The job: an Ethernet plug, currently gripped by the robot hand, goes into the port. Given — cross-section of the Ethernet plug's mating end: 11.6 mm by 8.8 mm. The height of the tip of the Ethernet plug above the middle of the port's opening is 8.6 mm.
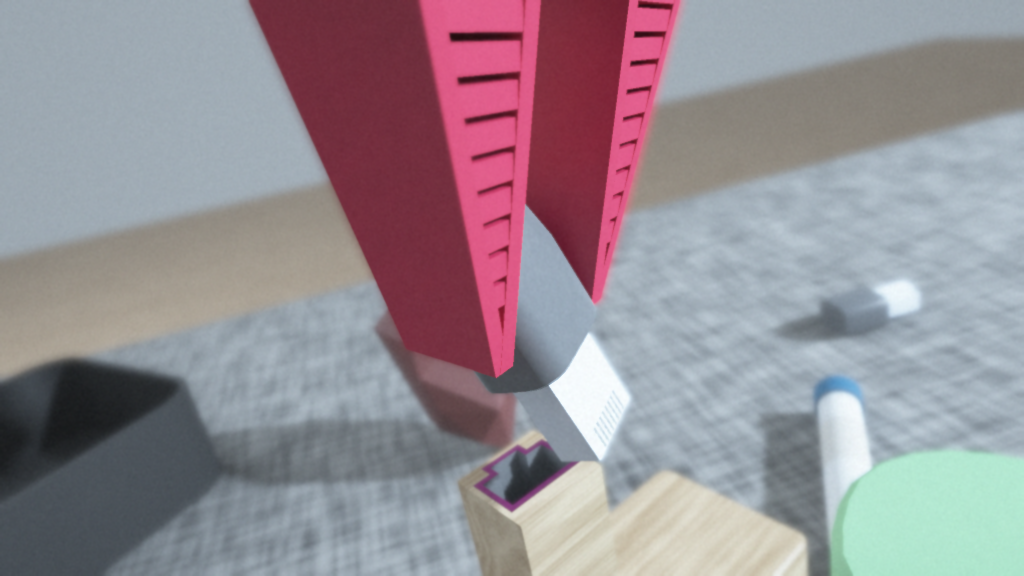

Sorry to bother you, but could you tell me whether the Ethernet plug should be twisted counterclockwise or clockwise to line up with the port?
Clockwise
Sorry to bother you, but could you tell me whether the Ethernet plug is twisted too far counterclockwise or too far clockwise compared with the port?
Counterclockwise
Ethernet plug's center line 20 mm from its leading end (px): (524, 322)
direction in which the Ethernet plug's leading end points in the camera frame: [0.52, 0.78, 0.36]
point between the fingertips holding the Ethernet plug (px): (512, 322)
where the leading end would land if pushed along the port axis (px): (605, 479)
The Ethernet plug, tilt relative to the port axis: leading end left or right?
right
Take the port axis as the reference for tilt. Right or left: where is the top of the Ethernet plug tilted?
left
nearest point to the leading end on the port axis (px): (517, 426)
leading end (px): (597, 430)
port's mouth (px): (527, 473)
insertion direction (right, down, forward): [0.18, 0.91, 0.37]
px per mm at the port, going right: 6.6
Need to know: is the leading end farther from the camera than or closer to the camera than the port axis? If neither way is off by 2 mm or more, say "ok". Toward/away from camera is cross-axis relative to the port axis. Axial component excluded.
closer
